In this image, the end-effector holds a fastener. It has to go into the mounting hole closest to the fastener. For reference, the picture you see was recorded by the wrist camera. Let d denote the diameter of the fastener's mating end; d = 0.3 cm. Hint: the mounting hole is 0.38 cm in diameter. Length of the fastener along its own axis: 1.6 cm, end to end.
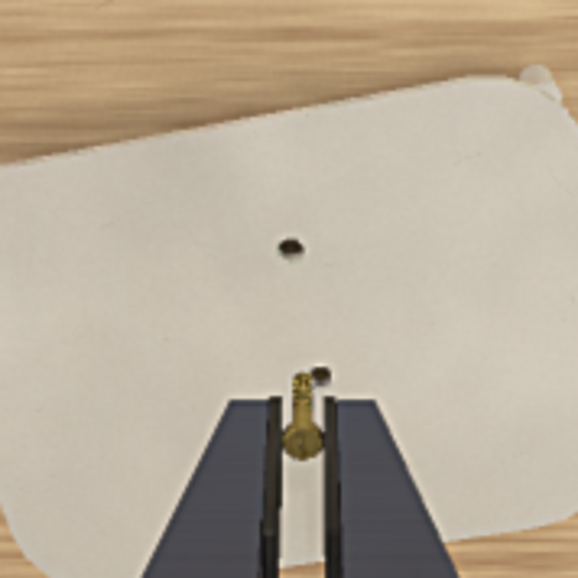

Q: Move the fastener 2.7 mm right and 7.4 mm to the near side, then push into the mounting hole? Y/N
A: No. That move goes the wrong way. Shift the fastener 2.7 mm right and 7.4 mm to the far side. Then slide it straight in.
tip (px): (302, 379)
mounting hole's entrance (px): (320, 378)
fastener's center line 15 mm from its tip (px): (302, 438)
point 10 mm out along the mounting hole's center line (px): (320, 414)
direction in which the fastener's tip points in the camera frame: [-0.01, -0.44, 0.90]
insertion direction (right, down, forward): [0.00, -0.44, 0.90]
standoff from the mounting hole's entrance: 11.8 mm
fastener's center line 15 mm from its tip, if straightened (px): (302, 438)
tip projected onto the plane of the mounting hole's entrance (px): (302, 338)
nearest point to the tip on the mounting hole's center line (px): (320, 420)
